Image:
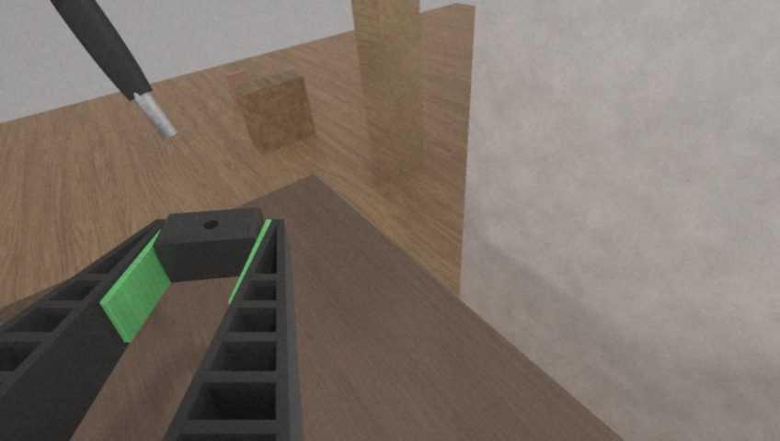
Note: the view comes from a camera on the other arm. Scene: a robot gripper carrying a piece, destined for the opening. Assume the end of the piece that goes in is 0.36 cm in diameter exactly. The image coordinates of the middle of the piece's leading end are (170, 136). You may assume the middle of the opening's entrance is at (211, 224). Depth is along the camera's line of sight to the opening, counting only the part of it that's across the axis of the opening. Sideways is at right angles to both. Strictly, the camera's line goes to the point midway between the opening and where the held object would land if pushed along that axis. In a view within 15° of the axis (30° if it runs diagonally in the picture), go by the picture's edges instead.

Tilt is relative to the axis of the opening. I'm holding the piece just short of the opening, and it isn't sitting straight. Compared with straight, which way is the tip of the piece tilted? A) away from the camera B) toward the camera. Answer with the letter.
B
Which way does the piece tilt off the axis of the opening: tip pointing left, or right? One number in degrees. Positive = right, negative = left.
15
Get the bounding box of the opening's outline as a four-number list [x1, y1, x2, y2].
[203, 220, 218, 229]
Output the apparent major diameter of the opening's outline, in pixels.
15
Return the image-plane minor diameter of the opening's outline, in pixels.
8
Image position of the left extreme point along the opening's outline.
(203, 227)
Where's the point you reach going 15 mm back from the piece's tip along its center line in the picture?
(126, 75)
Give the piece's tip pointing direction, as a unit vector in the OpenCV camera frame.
[0.38, 0.80, 0.46]
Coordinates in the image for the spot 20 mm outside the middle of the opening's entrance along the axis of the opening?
(189, 163)
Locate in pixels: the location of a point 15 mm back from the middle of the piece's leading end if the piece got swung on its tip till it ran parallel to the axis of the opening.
(146, 72)
